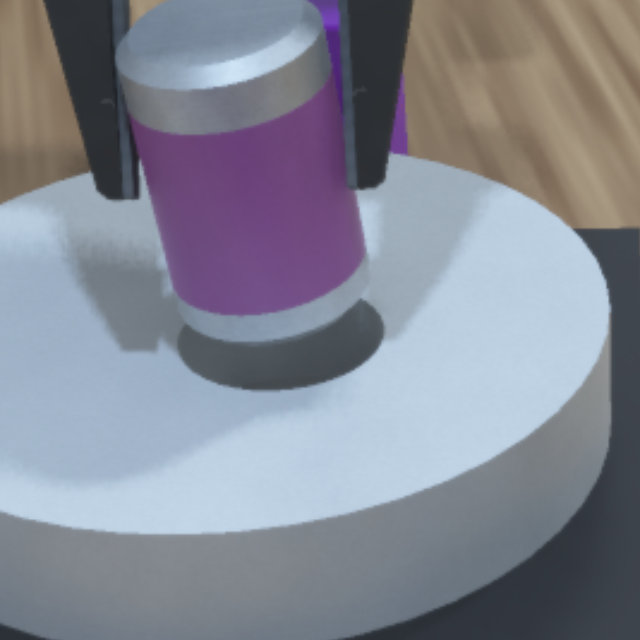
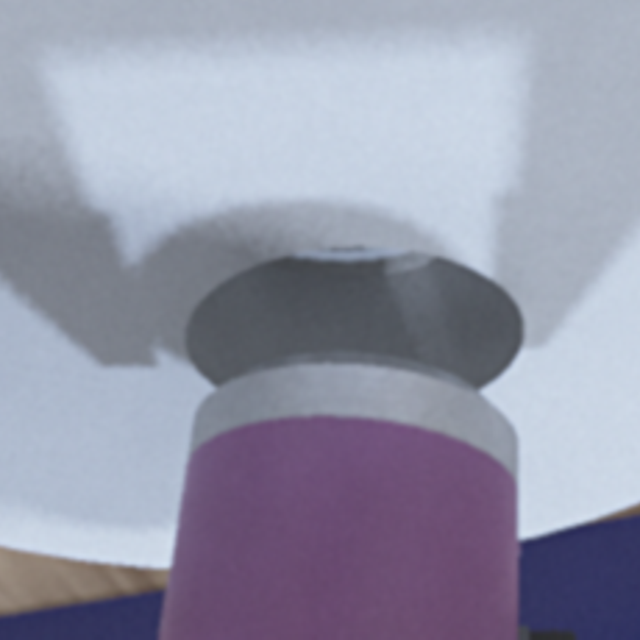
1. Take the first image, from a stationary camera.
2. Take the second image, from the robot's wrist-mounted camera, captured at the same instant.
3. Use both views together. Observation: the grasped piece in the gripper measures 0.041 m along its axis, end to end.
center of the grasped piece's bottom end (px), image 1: (276, 299)
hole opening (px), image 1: (280, 335)
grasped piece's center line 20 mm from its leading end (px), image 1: (247, 168)
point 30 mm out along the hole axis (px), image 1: (260, 134)
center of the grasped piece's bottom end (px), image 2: (358, 415)
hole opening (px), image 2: (355, 341)
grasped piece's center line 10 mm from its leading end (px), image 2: (347, 536)
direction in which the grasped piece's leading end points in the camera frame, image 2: [0.06, -0.77, 0.64]
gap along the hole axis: 6.3 mm
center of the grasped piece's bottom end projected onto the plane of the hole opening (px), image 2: (356, 347)
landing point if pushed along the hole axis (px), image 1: (280, 339)
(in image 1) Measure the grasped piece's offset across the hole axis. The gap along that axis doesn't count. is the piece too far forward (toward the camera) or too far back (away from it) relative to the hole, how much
too far forward, 1.0 mm
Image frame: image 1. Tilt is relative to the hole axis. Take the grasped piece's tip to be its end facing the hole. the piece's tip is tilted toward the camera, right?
no
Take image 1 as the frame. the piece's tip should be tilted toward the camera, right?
yes
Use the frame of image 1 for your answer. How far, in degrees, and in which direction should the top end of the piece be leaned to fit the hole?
6° to the right
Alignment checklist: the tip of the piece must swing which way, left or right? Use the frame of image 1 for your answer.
left
